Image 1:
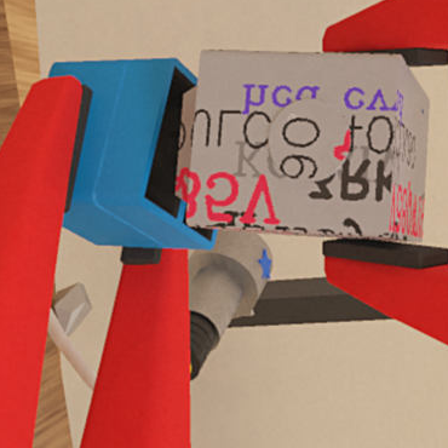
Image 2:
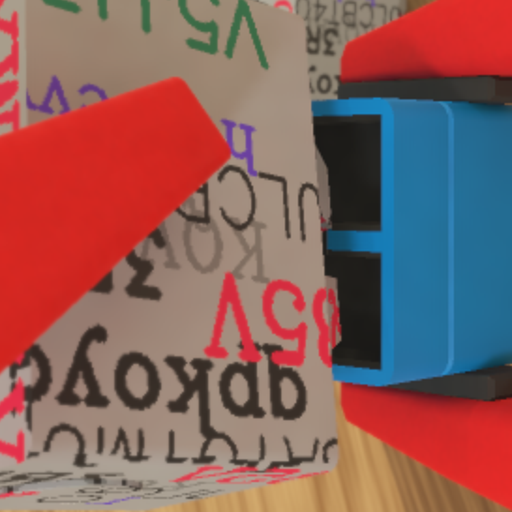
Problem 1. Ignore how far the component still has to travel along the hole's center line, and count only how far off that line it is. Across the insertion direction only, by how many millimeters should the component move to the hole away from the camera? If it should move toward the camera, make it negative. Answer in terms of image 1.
+3.0 mm

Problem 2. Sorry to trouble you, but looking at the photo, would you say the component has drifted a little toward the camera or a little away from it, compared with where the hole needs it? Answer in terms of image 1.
toward

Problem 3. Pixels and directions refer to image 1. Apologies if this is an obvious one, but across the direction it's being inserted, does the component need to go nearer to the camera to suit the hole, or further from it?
further

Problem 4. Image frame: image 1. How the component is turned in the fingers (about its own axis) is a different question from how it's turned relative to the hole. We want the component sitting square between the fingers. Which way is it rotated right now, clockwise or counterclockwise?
Right now it's rotated clockwise, by 9°.

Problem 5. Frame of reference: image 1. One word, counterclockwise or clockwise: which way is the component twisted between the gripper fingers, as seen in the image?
clockwise

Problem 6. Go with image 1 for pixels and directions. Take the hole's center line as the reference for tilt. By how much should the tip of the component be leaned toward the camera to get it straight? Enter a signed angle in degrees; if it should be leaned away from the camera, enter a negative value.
-10°

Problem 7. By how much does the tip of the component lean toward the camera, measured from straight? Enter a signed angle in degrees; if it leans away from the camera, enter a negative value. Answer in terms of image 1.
10°

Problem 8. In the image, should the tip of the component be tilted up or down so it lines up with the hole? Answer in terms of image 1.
down

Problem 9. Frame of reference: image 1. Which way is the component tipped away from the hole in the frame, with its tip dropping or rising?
rising

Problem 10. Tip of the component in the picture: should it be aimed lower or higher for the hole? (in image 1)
lower

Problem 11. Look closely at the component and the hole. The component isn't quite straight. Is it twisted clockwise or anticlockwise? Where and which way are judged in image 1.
anticlockwise

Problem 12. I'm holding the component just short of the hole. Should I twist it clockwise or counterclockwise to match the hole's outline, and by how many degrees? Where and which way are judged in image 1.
Clockwise, 16 degrees.

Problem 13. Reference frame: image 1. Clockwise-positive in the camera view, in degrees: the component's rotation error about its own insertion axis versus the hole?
-16°

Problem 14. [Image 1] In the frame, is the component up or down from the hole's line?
It's up from the line in the frame.
